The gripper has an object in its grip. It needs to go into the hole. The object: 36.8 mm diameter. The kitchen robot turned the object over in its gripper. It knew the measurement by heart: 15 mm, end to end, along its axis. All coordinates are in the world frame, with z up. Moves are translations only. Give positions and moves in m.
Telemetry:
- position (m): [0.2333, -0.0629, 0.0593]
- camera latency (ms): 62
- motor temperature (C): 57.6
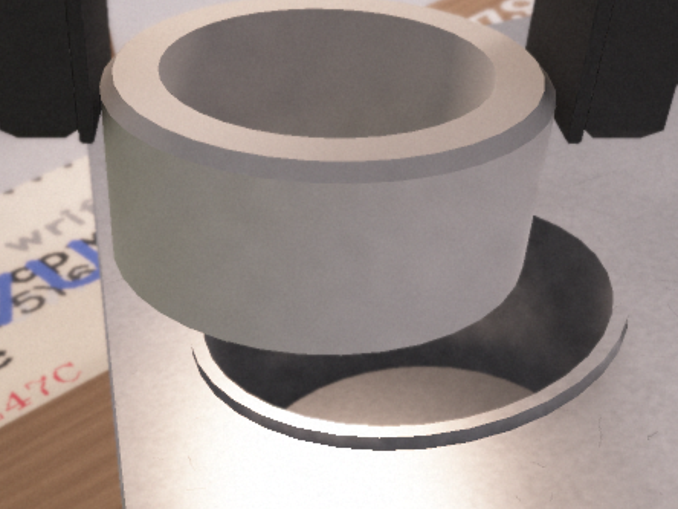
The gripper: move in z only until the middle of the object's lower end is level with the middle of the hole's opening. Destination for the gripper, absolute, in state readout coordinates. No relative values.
[0.2333, -0.0629, 0.0518]
